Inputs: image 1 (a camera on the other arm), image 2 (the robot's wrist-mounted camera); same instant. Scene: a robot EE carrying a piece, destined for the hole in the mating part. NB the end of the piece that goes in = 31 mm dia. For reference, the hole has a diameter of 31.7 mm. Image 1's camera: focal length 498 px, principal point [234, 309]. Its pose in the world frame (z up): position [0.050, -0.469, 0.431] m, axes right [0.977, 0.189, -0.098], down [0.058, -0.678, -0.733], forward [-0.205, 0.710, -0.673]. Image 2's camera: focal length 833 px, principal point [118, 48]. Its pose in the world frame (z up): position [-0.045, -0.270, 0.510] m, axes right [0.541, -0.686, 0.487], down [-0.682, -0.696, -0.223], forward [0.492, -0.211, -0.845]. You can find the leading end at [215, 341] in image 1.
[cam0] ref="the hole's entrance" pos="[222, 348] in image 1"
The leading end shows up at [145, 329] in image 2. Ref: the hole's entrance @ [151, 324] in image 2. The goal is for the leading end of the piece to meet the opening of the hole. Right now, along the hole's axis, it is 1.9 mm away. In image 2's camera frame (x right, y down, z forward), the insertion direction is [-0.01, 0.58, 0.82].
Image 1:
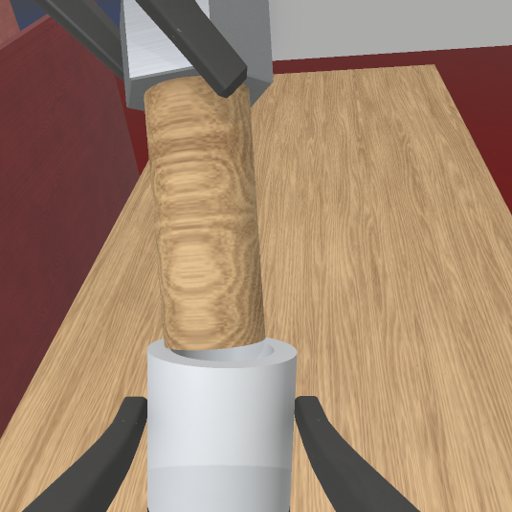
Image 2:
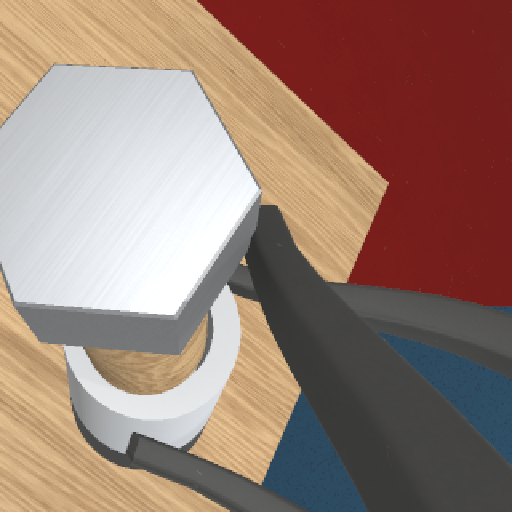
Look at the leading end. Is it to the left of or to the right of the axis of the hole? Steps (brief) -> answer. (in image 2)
Leading end at [145, 329], hole at [151, 324]
Gap along the axis ≈ 1.9 mm
Pushed straight in, it lands at [144, 331]
Its miss has a component of 5.2 px left
Scale that way ≈ 3.96 px/mm
Offset = 5.2 / 3.96 = 1.3 mm
=> left
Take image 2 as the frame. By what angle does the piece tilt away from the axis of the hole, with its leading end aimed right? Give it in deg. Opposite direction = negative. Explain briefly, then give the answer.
Leading end at [145, 329]
50 mm back along its center line: [131, 270]
If it were straight, that would be at [154, 254]
The difference has a component of 21.2 px left
At about 4.99 px/mm, that's 21.2 / 4.99 = 4.2 mm
Its tail end leans asin(4.2 / 50) = 5° that way, so its leading end points right
=> 5
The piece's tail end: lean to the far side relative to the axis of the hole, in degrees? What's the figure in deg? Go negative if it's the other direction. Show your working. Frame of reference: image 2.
Leading end at [145, 329]
50 mm back along its center line: [131, 270]
If it were straight, that would be at [154, 254]
The difference has a component of 19.4 px to the near side
At about 4.79 px/mm, that's 19.4 / 4.79 = 4.1 mm
Its tail end leans asin(4.1 / 50) = 5° that way, so its leading end points to the far side
=> -5
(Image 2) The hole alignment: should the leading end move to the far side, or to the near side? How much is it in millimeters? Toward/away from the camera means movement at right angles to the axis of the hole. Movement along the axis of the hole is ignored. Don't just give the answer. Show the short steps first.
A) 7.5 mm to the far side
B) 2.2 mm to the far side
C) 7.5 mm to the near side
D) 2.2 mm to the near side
Image 2: leading end at [145, 329], hole at [151, 324]
Image 1: leading end at [215, 341], hole at [222, 348]
Let g be the gap along the axis, d the offset away from image 2's camera, and s the offset to the right in image 2
s ≈ -1.3 mm
In image 2 it looks -1.5 mm out along the axis: 0.3 g + 0.96 d + 0.01 s = -1.5
In image 1 it looks 2.1 mm out along the axis: 0.97 g + 0.04 d - 0.23 s = 2.1
Solving: g = 1.9 mm, d = -2.2 mm
=> B
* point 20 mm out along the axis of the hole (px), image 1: [223, 282]
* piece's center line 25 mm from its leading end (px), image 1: [209, 259]
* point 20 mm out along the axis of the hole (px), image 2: [154, 297]
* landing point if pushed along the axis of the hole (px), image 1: [214, 347]
